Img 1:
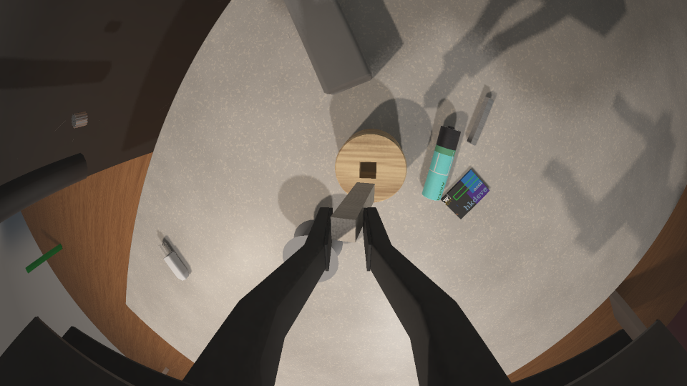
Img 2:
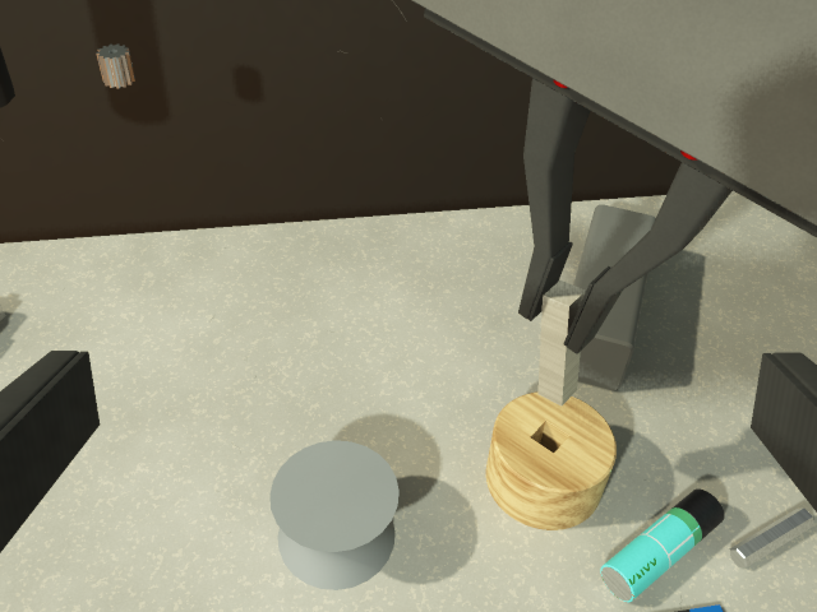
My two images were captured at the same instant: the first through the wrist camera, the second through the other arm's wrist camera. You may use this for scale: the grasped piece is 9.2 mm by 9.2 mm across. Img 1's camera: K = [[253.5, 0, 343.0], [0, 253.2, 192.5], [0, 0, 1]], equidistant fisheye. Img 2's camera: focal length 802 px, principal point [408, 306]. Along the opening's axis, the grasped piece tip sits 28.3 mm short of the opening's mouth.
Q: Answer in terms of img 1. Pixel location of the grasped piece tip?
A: [365, 191]
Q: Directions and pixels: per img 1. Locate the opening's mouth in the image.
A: [367, 170]
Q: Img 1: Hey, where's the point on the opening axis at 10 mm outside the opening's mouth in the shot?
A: [367, 174]
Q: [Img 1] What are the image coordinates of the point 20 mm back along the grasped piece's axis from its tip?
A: [356, 206]
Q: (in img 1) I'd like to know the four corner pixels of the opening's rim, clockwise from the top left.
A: [359, 161], [376, 162], [376, 178], [359, 177]
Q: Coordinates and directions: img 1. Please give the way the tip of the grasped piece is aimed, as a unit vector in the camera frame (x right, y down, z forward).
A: [0.27, -0.33, 0.90]
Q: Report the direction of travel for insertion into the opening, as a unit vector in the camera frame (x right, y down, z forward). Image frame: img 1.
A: [0.13, -0.34, 0.93]
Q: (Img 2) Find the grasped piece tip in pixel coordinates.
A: [557, 392]
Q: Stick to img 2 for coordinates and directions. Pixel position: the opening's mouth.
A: [549, 436]
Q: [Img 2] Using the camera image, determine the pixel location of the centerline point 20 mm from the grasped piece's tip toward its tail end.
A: [560, 347]
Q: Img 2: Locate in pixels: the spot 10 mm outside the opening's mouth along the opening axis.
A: [554, 419]
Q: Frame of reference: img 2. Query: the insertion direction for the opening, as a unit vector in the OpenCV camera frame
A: [-0.04, 0.71, 0.70]
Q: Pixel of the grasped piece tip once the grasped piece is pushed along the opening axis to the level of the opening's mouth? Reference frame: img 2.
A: [544, 442]
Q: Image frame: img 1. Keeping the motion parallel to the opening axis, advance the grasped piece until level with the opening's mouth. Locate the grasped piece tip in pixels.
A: [367, 175]
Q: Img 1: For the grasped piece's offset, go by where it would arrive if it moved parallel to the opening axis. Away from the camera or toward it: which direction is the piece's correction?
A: Toward the camera.
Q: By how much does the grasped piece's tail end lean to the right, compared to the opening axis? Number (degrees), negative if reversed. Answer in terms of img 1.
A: -8
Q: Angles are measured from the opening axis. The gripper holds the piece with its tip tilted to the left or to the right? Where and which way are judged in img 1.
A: The tip is tilted to the right.
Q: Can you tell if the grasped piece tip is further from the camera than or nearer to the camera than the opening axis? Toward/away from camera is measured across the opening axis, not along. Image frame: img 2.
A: nearer
